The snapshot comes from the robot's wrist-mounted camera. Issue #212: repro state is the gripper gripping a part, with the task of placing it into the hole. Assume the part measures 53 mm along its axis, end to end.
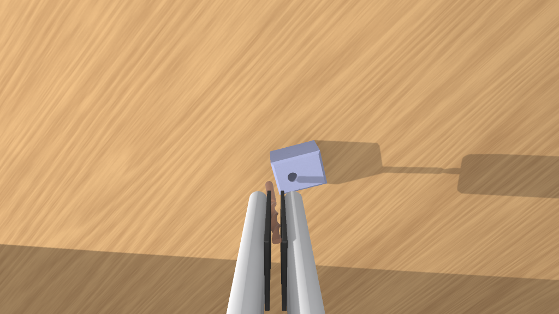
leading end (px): (269, 184)
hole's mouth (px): (292, 177)
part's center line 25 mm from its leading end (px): (272, 205)
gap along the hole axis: 8.2 mm
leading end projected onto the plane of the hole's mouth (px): (268, 177)
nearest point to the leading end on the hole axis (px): (294, 183)
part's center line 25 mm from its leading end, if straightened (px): (269, 209)
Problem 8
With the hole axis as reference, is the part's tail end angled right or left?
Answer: right
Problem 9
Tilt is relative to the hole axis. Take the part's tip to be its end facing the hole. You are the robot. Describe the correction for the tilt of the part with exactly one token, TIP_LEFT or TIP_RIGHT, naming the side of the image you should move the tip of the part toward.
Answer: TIP_RIGHT
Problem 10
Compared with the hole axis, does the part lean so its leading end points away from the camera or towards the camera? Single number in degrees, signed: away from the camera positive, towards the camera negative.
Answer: 4
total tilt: 5°
